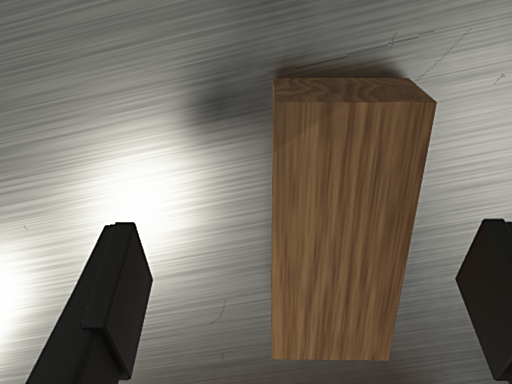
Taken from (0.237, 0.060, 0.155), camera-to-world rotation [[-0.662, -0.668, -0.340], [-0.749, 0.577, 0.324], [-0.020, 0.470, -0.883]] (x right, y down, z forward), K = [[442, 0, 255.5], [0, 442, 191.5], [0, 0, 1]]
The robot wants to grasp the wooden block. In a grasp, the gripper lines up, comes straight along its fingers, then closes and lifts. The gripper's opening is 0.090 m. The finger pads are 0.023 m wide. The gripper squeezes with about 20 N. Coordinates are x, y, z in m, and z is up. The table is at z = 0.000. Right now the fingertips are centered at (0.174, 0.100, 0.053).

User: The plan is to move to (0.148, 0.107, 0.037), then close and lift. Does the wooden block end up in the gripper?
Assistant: No

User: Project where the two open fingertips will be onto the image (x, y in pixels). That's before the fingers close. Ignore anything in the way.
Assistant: (200, 282) and (467, 281)
